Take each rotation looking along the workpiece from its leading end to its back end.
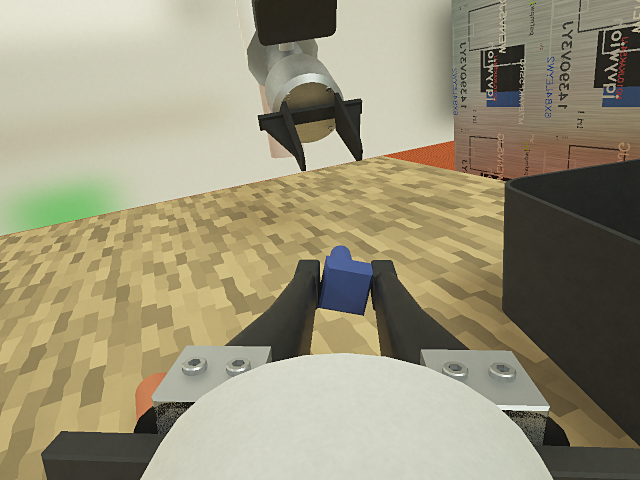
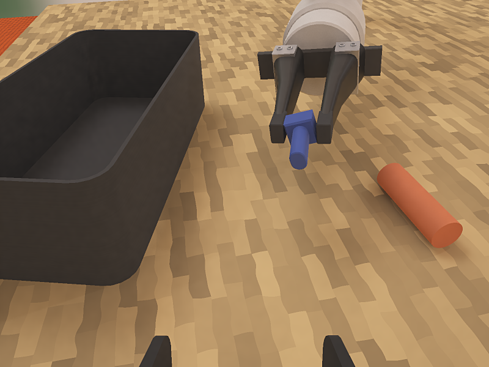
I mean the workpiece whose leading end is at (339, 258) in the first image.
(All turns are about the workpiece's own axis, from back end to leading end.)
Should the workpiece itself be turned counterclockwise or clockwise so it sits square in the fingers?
Clockwise
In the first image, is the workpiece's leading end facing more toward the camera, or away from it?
Away
